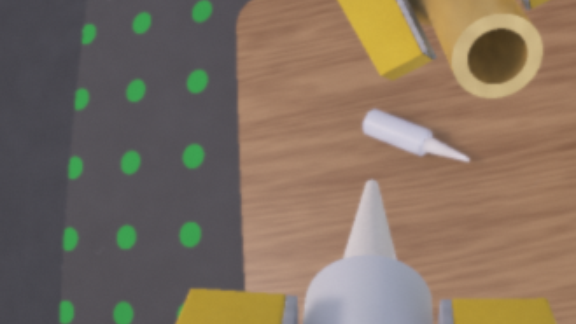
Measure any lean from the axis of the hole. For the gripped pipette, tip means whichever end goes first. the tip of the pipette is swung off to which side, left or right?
right
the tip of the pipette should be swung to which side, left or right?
left
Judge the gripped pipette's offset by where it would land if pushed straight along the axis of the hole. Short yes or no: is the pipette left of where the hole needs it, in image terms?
Yes
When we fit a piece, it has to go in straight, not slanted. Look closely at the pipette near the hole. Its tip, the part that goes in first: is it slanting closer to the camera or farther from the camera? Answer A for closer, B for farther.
B
